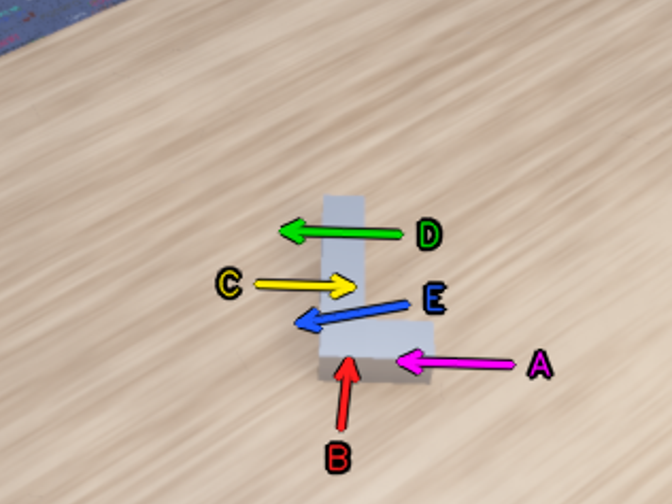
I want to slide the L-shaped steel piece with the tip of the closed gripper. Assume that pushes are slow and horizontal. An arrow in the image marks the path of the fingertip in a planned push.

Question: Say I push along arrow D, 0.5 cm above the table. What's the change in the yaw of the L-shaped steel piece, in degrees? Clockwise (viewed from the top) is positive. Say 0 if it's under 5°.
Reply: -46
